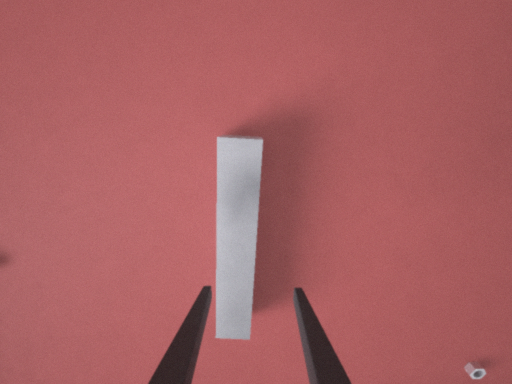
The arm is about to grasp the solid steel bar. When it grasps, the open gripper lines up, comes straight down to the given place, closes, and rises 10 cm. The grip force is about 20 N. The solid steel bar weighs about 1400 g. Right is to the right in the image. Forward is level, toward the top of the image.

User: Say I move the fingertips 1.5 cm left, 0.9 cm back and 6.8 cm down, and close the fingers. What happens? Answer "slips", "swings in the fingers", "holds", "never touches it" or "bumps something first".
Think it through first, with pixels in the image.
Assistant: Open fingertips: (209, 245) and (263, 246)
Their height above the table: 1.8 cm
Way in: clear.
The fingers overlap it by 1.2 cm from their tips.
Width at the pads: 3.3 cm
Once gripped, the pads press on it head-on.
Weight: about 1400 g
Center of mass: (237, 244), 0.1 cm horizontally from the middle of where it's gripped
The pads can hold that.
Answer: holds

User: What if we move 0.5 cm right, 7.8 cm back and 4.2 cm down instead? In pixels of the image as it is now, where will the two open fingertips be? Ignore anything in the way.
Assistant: (231, 330) and (287, 331)

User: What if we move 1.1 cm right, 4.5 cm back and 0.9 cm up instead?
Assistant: (230, 361) and (309, 363)

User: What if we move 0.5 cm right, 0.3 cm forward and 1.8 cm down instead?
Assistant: (223, 269) and (297, 271)
